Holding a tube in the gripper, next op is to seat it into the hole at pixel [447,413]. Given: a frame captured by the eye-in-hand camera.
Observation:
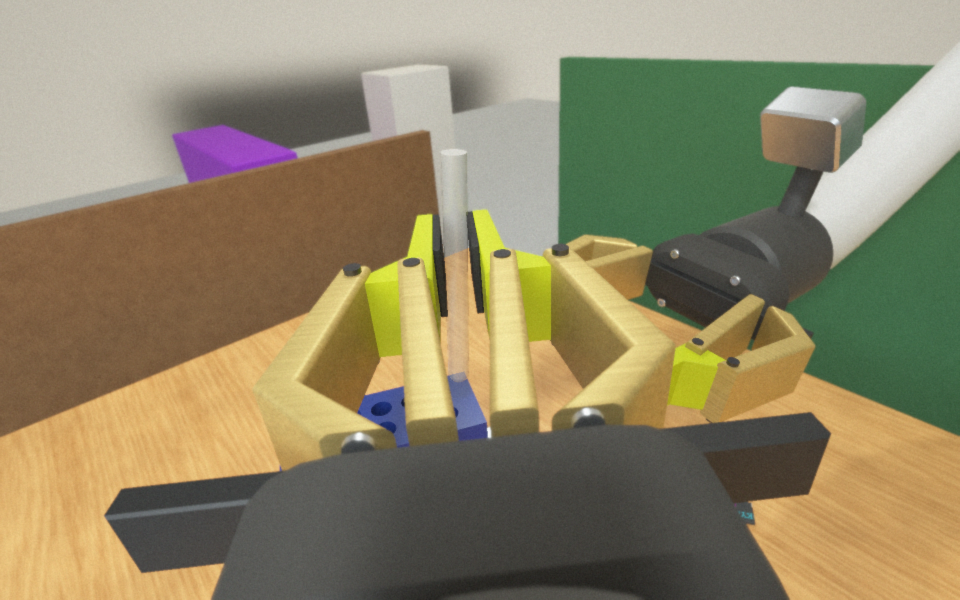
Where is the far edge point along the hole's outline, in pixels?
(447, 406)
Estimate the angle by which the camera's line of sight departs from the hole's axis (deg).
48 degrees
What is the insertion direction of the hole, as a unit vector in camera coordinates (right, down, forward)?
[0.07, 0.87, 0.49]
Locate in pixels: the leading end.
(458, 379)
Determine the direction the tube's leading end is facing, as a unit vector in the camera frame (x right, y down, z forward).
[0.00, 0.87, 0.49]
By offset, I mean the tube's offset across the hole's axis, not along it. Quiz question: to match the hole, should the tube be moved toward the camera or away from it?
Away from it
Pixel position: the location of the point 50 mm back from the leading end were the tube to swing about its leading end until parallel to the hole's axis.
(446, 265)
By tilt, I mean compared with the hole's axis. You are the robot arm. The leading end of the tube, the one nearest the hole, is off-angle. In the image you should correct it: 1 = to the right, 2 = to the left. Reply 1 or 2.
1
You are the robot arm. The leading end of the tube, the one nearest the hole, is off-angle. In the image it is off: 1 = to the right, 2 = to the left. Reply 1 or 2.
2
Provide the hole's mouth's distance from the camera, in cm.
21.5 cm
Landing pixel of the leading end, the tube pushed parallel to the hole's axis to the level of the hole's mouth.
(462, 413)
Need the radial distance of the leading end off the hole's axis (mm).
6.2 mm
